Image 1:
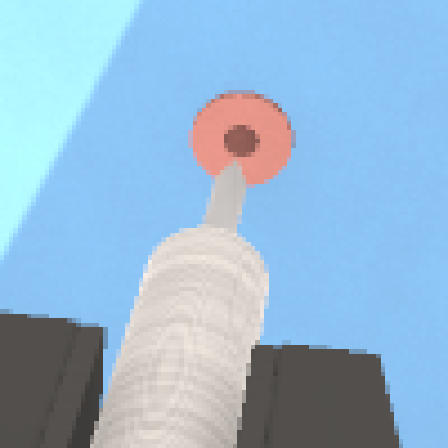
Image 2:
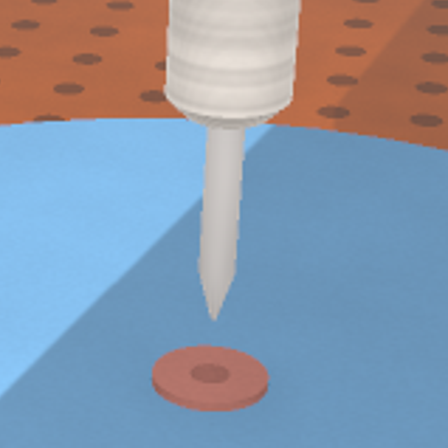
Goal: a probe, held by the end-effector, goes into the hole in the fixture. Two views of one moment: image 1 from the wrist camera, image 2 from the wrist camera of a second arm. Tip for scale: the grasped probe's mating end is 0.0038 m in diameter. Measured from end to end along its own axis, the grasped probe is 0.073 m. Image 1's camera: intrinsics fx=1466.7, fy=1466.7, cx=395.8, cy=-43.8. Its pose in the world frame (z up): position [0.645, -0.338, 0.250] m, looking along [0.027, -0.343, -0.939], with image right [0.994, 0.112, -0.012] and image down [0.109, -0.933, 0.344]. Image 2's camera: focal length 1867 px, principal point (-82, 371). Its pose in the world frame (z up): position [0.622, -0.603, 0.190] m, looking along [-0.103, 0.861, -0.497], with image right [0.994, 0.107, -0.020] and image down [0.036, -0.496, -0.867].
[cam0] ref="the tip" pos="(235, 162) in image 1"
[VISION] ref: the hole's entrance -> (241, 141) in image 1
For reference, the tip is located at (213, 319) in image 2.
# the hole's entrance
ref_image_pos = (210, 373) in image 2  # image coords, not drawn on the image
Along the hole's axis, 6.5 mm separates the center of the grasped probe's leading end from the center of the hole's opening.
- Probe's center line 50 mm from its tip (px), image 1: (170, 433)
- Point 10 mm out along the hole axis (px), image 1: (232, 180)
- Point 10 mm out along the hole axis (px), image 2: (215, 292)
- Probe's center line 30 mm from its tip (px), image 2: (231, 54)
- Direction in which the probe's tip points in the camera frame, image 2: [0.02, 0.87, 0.50]
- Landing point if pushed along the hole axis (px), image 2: (210, 371)
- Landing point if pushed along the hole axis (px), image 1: (241, 137)
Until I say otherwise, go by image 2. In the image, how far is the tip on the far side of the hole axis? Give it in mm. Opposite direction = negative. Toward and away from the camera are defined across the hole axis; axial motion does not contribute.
1
